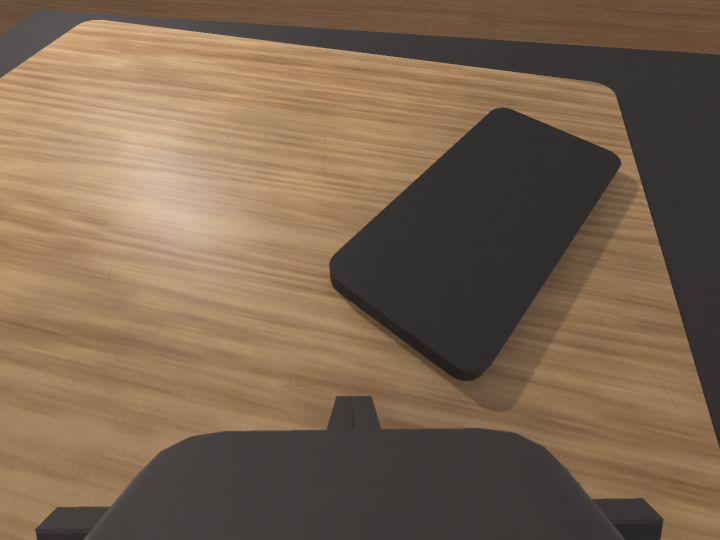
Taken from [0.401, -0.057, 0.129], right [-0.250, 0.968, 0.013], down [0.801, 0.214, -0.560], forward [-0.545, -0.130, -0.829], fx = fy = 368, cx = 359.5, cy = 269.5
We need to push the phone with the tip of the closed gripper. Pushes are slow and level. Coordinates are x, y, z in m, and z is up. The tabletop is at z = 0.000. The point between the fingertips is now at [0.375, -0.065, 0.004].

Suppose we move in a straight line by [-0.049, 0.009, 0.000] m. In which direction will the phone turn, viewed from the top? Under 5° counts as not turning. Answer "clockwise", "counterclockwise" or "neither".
neither

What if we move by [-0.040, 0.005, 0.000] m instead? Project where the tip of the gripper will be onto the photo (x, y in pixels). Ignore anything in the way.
[394, 310]

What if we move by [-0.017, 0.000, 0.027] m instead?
[369, 330]

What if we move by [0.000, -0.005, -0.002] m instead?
[339, 411]

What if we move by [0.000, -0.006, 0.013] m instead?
[333, 398]
